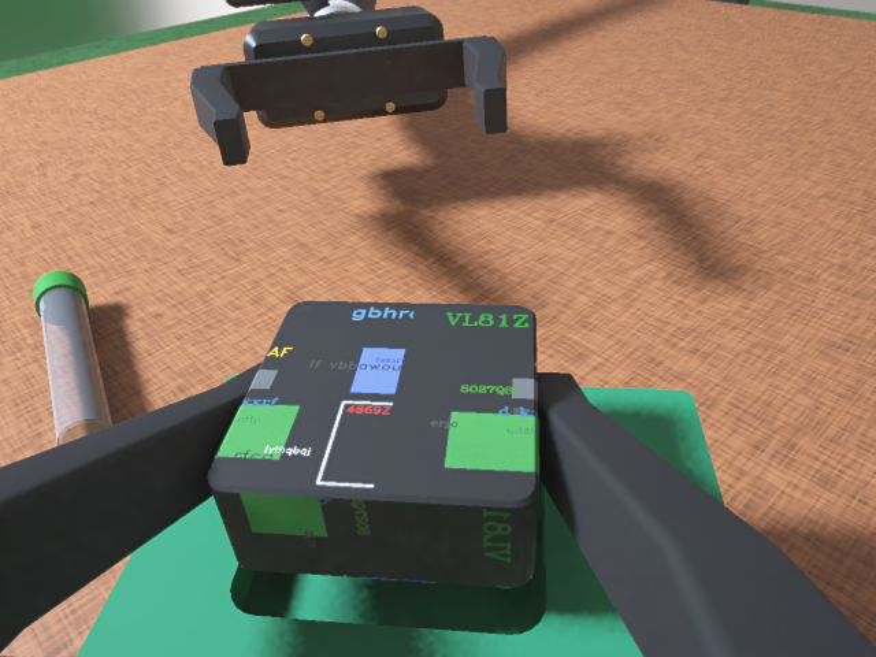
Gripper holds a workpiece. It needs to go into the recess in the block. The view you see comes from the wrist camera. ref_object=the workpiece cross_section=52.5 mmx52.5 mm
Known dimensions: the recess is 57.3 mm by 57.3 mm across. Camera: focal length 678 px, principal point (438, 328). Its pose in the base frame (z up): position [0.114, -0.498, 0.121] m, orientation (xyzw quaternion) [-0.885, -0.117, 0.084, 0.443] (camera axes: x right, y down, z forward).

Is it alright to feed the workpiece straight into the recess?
Yes. It's lined up and straight, so guide it straight in.
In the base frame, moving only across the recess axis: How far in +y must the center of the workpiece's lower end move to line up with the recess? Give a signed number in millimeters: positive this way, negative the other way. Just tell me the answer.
-1.2
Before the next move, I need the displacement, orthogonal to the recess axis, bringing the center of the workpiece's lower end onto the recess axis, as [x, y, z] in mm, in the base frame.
[0.3, -1.2, 0.0]
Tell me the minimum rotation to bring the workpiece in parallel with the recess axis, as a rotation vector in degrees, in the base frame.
[0, 0, 0]
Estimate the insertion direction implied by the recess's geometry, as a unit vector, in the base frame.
[0.00, 0.00, -1.00]
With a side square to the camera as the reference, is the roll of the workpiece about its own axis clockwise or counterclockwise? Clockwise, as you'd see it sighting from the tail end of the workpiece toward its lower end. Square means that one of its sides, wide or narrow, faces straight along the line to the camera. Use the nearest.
clockwise
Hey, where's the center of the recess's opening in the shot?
(403, 493)
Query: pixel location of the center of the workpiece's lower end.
(401, 464)
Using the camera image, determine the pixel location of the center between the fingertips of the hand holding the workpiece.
(410, 401)
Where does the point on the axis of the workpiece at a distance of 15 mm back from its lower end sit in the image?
(395, 410)
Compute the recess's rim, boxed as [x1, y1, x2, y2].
[219, 394, 547, 637]
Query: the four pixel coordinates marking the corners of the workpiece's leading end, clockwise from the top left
(310, 377), (529, 385), (529, 588), (235, 568)
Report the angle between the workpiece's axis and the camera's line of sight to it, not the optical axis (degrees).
42.6
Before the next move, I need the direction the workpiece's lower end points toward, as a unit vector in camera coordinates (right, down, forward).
[0.05, 0.80, 0.59]
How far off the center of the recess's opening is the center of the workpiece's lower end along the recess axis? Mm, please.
7.2 mm
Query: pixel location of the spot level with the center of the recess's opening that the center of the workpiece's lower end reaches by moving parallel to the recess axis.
(404, 488)
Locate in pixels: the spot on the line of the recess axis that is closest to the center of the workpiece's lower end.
(400, 469)
